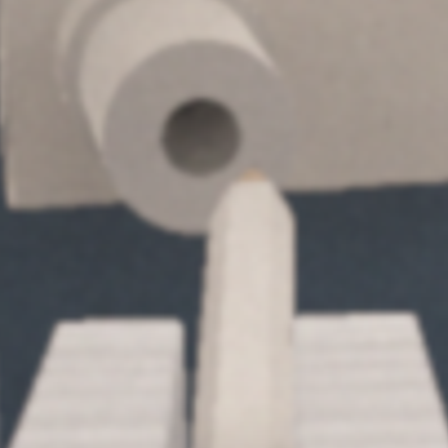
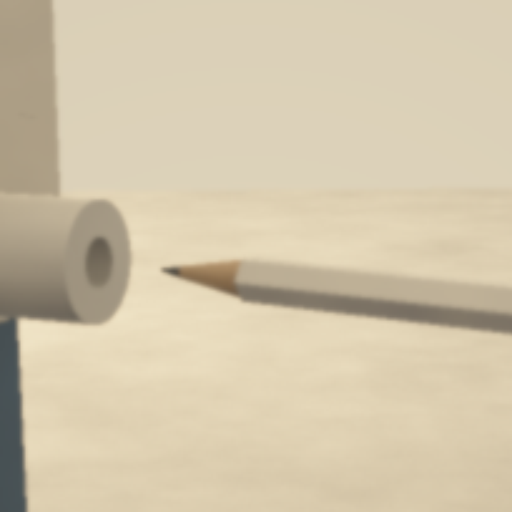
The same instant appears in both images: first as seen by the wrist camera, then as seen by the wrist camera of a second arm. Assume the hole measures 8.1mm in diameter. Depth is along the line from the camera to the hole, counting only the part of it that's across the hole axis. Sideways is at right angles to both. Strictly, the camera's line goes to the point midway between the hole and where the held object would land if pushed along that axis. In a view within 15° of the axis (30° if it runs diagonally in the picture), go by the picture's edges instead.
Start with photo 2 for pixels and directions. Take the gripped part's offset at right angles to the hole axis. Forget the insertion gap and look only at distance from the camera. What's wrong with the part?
Too far from the camera.

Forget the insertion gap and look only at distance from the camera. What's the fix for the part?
Move it toward the camera.

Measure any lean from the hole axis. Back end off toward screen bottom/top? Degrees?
Toward screen bottom, 2°

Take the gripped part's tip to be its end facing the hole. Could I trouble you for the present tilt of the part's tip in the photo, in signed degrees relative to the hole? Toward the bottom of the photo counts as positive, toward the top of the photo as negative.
-2°

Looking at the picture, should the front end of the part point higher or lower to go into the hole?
lower

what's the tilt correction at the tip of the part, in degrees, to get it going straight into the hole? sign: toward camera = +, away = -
+9°

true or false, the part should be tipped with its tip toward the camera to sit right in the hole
true
